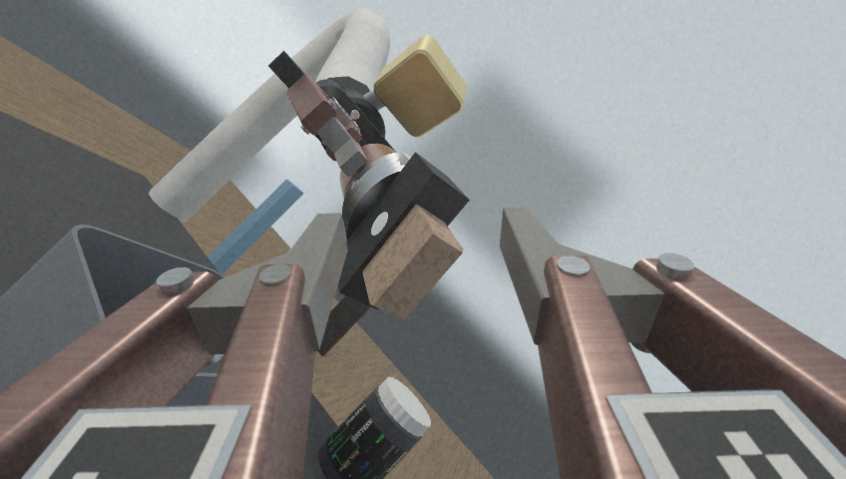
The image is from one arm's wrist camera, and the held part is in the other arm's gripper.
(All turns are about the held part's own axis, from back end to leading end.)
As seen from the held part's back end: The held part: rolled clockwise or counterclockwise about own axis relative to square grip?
clockwise
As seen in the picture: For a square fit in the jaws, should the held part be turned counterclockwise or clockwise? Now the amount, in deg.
clockwise, 13°
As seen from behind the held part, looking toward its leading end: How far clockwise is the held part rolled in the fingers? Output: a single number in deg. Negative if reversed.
+13
